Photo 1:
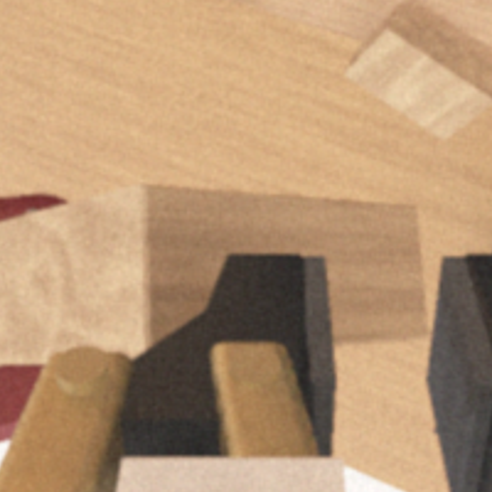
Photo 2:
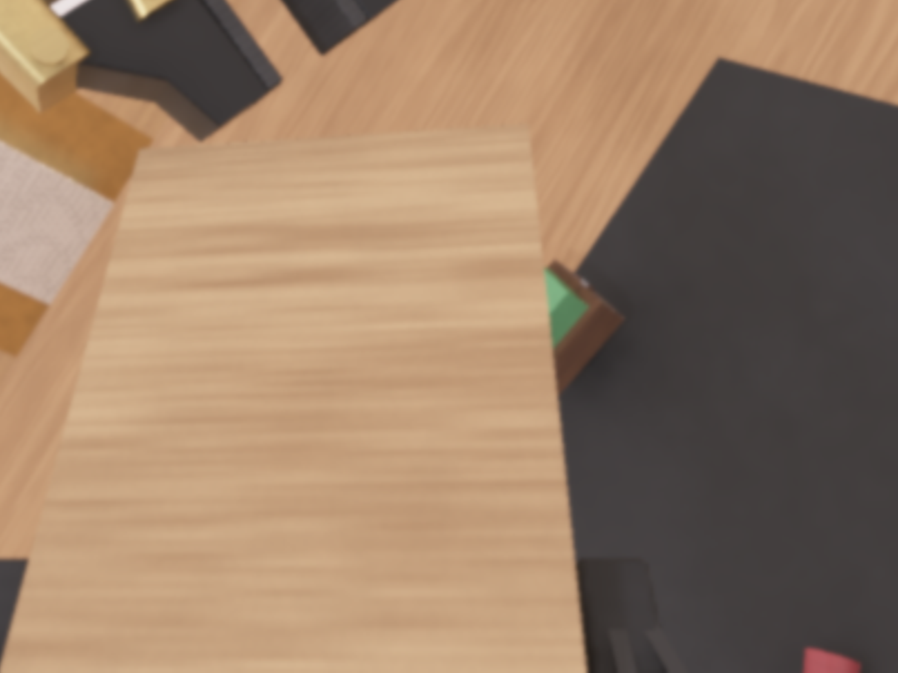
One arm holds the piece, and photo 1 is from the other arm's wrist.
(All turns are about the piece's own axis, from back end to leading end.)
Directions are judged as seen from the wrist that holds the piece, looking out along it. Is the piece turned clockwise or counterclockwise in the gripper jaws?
counterclockwise
